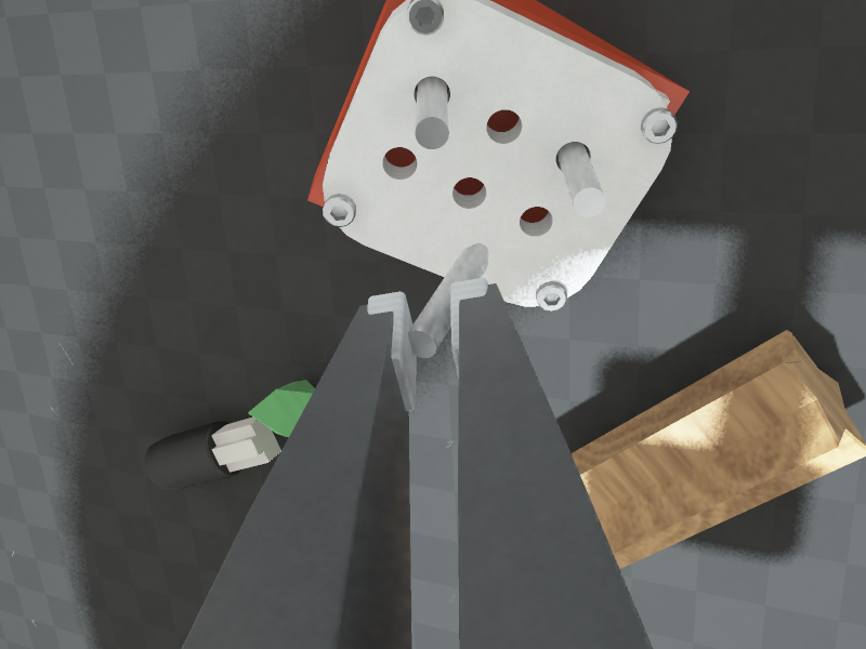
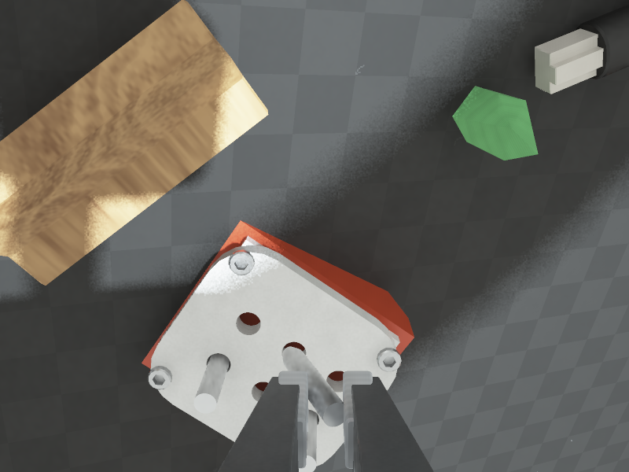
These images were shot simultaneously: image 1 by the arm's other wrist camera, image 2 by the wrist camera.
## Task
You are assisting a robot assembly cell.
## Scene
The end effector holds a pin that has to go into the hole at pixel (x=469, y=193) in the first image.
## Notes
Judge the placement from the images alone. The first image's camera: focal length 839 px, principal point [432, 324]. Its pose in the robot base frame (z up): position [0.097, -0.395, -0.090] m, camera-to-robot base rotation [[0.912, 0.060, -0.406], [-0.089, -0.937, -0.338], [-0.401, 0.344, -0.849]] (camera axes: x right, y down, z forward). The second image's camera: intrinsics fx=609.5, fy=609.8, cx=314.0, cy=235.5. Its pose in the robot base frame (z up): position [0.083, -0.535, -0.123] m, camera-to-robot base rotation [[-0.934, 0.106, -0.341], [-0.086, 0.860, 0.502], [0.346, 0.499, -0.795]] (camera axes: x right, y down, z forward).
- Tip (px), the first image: [479, 250]
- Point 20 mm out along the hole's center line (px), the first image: [473, 242]
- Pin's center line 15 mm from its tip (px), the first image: [451, 295]
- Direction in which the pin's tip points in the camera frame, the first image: [0.37, -0.58, 0.73]
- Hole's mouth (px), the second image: [293, 353]
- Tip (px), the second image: [289, 352]
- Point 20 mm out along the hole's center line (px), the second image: [289, 392]
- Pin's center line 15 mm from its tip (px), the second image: [311, 381]
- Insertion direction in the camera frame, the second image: [0.02, -0.28, 0.96]
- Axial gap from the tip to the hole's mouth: 12.0 mm
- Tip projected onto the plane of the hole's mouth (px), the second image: [291, 331]
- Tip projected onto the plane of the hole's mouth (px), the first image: [477, 221]
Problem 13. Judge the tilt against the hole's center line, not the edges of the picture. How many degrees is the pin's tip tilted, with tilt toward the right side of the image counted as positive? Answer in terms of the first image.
22°
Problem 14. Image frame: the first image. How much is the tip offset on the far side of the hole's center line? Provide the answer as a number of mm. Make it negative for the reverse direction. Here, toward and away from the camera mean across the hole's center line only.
6.2
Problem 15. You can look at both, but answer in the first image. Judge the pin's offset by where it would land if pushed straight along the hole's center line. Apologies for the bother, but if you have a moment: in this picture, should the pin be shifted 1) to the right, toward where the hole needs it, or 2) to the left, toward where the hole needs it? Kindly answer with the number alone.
2
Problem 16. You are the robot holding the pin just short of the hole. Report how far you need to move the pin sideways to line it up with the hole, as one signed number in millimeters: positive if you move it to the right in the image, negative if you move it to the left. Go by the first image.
-1.0 mm
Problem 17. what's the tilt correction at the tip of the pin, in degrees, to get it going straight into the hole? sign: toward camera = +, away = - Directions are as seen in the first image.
-2°
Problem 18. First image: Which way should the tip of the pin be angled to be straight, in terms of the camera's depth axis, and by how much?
Away from the camera, 2°
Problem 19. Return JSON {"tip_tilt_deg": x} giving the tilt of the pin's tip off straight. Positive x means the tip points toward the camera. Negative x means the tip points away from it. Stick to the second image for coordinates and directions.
{"tip_tilt_deg": -3}
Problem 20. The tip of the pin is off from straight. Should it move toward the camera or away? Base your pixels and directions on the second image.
toward
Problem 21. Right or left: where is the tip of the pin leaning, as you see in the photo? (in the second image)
left
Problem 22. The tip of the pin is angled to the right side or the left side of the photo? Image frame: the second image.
It is angled to the left side.
